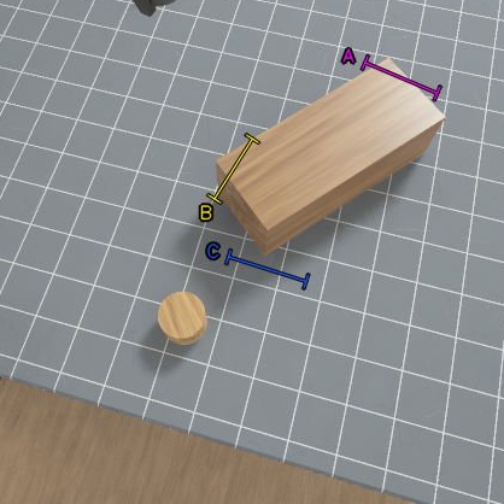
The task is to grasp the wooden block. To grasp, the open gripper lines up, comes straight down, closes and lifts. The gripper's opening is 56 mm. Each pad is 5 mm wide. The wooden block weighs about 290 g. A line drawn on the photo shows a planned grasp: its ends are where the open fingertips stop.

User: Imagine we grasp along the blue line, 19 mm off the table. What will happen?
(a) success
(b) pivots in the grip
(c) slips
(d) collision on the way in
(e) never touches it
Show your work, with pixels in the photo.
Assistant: Open fingertips: (228, 256) and (306, 281)
Way in: clear.
Between the pads: nothing. They close 12 mm to the side of it.
Answer: e
